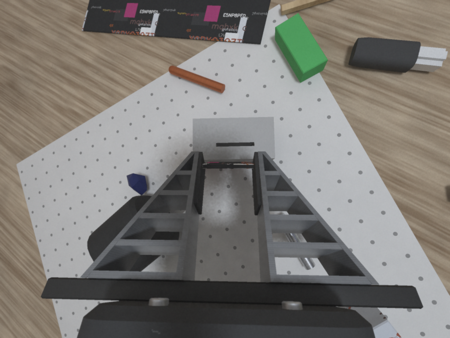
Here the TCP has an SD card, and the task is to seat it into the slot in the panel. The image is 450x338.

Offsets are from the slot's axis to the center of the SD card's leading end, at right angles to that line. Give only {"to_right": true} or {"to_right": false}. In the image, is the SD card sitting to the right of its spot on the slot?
{"to_right": false}
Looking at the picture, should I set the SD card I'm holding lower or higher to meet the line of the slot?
higher
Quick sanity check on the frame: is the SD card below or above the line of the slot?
Below
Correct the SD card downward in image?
No
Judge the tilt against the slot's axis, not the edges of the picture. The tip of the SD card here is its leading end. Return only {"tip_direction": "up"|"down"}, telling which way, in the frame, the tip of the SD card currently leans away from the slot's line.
{"tip_direction": "up"}
